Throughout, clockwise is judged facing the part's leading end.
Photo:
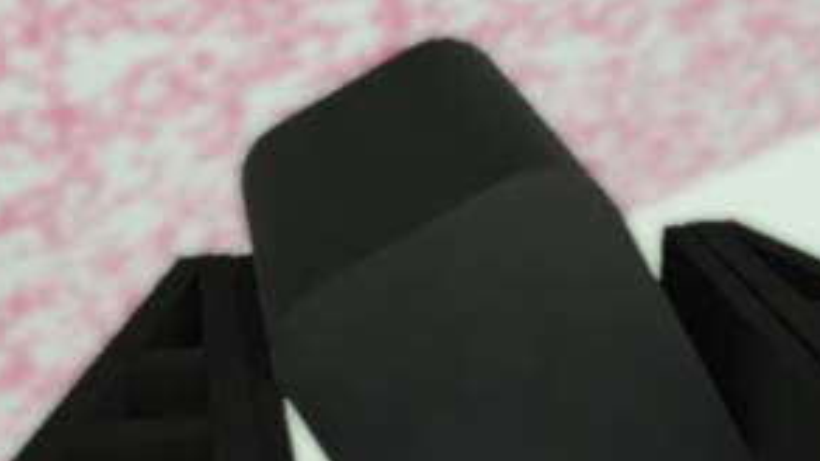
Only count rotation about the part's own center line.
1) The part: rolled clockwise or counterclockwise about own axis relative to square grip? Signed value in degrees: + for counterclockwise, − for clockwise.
-28
